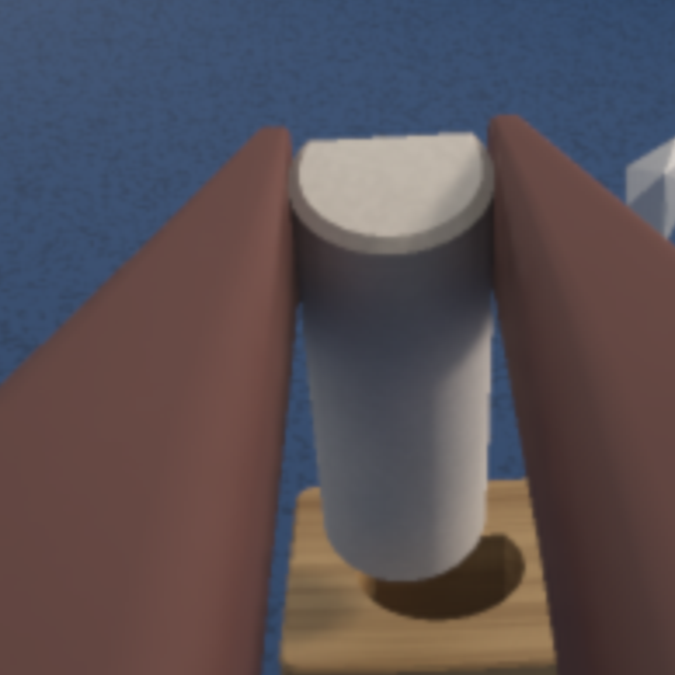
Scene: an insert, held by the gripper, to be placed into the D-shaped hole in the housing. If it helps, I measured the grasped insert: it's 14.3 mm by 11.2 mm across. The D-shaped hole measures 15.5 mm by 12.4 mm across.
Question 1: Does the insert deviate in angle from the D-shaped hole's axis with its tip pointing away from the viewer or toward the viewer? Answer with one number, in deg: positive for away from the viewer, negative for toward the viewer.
20

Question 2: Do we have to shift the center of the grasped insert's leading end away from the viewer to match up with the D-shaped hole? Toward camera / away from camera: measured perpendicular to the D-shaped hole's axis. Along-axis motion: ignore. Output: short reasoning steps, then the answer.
Tip at [404, 518], D-shaped hole at [440, 567]
Gap along the axis ≈ 7.2 mm
Pushed straight in, it lands at [406, 579]
Its miss has a component of 10.9 px toward the viewer
Scale that way ≈ 6.67 px/mm
Offset = 10.9 / 6.67 = 1.6 mm
So: yes
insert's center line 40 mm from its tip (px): [392, 213]
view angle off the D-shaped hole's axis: 51°
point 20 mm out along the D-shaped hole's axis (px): [436, 388]
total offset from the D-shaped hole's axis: 3.5 mm
